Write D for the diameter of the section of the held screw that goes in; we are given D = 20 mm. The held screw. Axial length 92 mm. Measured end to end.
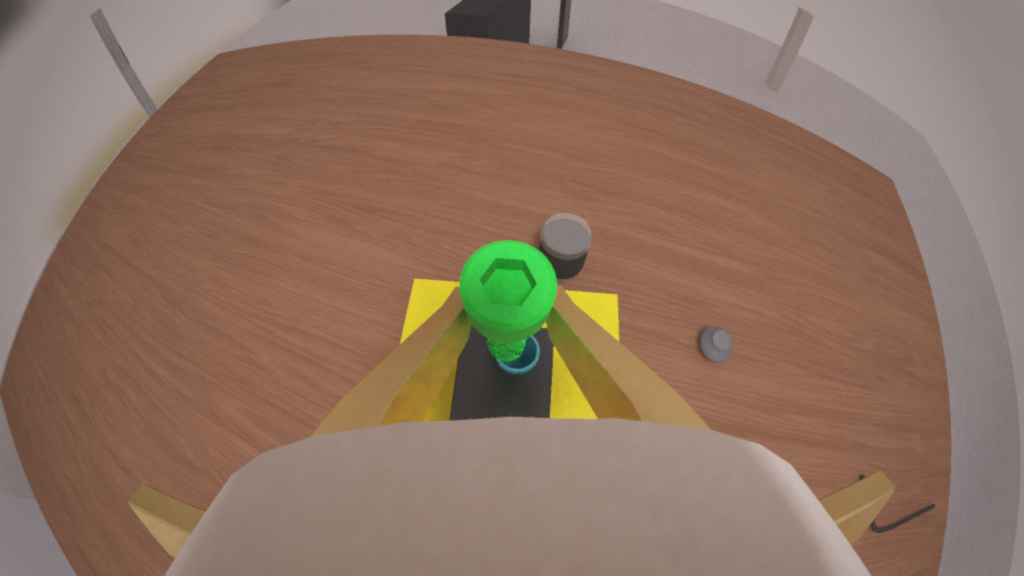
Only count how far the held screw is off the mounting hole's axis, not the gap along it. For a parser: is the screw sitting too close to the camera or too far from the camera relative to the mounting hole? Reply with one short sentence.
It is too far from the camera.
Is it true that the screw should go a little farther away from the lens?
No
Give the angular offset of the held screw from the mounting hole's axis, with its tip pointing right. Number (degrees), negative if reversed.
-1.0
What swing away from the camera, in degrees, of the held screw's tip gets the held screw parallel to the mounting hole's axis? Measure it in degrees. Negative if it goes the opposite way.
-6.9
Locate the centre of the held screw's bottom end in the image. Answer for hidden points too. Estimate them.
(506, 344)
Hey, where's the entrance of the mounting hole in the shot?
(517, 350)
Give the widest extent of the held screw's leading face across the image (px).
33
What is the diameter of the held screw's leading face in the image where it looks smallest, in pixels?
32
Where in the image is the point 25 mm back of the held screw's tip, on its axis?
(506, 333)
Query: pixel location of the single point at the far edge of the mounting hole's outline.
(517, 332)
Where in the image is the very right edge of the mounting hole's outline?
(537, 350)
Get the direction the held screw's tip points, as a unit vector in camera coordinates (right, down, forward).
[-0.02, 0.36, 0.93]
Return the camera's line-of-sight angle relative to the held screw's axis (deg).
12.3
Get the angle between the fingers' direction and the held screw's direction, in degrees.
39.5
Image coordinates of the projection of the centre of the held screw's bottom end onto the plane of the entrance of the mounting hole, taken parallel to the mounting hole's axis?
(506, 345)
